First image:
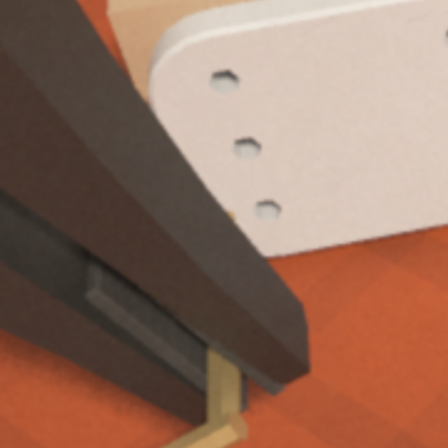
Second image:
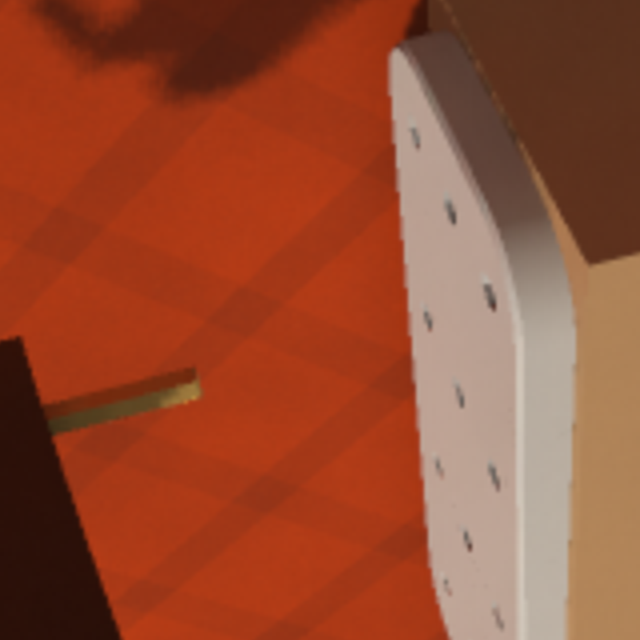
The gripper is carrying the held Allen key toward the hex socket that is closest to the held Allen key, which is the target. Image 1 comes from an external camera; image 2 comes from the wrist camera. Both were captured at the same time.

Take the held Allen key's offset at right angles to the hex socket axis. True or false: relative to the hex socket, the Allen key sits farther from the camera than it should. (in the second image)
False
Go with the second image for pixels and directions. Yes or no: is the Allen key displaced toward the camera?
Yes
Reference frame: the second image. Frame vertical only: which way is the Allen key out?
Toward the bottom
